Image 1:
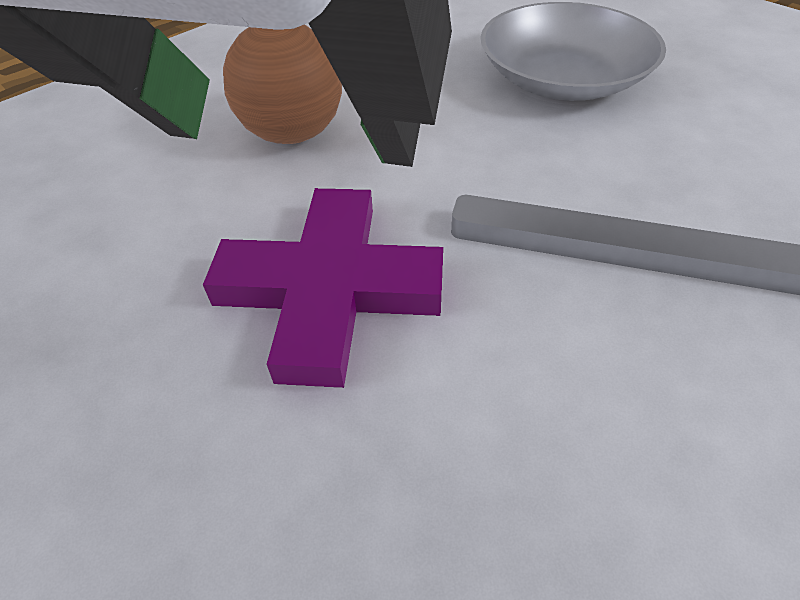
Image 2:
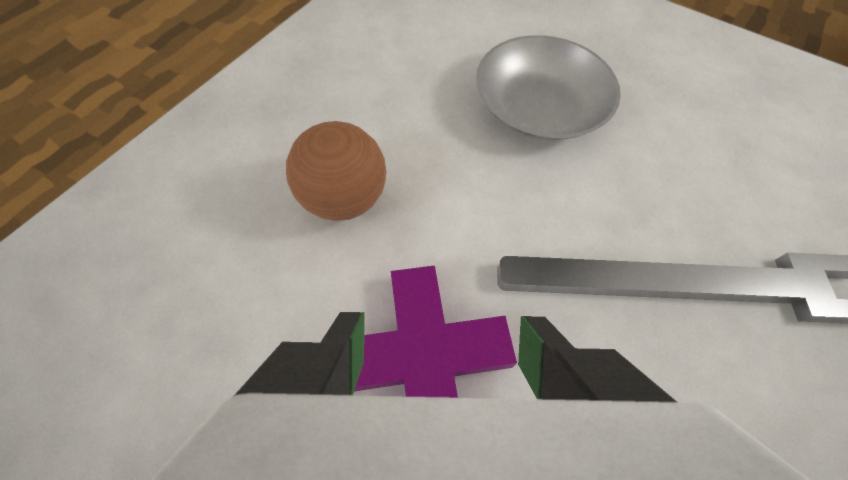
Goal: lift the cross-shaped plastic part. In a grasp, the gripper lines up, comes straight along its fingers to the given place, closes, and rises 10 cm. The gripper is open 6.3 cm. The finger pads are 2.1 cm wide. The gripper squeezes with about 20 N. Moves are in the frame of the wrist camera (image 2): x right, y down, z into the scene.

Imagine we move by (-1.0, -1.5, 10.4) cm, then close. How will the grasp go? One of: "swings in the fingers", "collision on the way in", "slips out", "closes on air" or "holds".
holds
